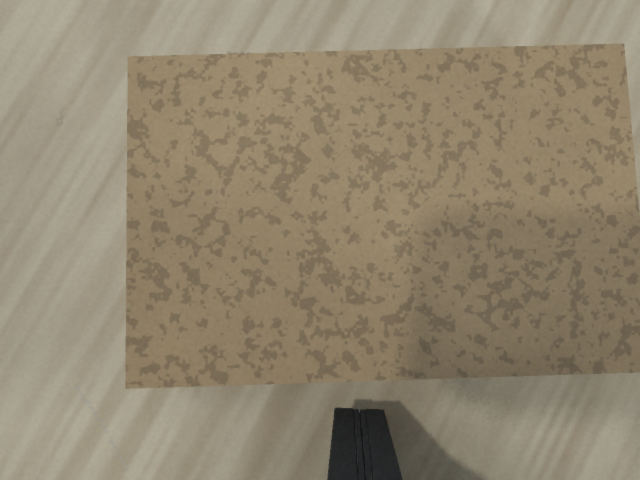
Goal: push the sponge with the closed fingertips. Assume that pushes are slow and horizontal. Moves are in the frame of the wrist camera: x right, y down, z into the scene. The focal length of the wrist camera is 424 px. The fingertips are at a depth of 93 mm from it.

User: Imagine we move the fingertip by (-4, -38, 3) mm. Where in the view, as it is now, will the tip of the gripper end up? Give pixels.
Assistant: (338, 261)

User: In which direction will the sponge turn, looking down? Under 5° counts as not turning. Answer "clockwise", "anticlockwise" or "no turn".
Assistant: clockwise

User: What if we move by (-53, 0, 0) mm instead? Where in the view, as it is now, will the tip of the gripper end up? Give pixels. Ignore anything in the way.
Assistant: (117, 435)
